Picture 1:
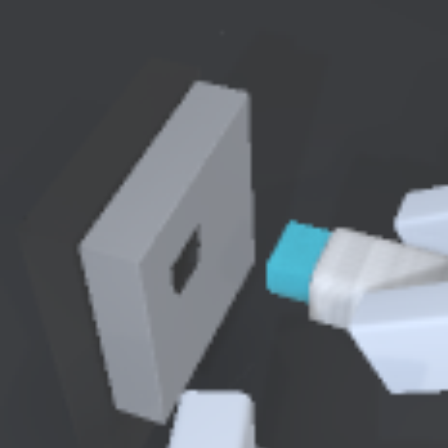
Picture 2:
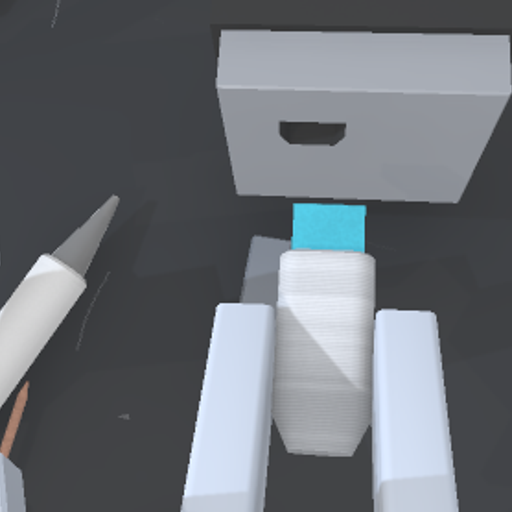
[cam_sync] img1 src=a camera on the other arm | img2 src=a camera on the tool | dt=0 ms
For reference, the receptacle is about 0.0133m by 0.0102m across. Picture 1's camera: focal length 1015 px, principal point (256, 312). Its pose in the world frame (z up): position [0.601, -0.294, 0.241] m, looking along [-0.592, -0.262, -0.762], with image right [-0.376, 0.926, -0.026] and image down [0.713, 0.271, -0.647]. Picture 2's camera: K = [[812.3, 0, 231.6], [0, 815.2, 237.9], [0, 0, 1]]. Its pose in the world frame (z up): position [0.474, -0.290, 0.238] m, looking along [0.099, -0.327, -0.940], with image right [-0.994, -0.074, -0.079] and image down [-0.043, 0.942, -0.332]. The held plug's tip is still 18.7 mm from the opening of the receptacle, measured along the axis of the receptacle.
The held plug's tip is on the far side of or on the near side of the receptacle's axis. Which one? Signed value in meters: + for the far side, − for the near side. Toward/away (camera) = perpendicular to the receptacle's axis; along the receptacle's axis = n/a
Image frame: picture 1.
-0.001
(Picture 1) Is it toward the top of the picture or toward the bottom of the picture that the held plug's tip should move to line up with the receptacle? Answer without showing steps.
down
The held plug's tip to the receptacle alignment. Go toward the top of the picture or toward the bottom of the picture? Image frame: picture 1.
down
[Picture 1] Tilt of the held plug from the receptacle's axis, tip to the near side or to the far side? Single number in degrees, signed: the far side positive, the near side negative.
0
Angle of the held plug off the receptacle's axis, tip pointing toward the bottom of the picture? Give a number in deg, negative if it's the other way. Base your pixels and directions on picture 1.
0
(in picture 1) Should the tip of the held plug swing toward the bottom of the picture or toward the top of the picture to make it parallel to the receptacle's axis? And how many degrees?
0°
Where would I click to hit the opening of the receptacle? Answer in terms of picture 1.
(186, 263)
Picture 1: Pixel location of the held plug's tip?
(277, 260)
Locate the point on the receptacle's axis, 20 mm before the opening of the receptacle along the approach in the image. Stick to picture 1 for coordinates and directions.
(277, 289)
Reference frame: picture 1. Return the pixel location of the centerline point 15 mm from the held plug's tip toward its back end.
(349, 279)
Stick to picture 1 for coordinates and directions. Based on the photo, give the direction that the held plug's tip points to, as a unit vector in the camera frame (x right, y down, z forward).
[-0.93, -0.27, 0.26]
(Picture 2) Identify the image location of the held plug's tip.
(329, 213)
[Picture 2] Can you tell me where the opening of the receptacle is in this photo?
(312, 133)
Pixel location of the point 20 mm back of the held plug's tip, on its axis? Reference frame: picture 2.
(325, 315)
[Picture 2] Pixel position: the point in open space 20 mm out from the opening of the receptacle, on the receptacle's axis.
(307, 226)
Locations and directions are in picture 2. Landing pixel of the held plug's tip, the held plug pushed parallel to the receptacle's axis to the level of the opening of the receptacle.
(332, 125)
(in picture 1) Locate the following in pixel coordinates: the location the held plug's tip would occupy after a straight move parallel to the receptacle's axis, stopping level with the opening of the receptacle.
(193, 236)
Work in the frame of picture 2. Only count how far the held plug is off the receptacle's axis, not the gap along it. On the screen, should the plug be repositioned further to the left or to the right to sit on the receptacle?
It should be repositioned further to the left.
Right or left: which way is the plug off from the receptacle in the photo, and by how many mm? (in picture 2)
Right, 4 mm
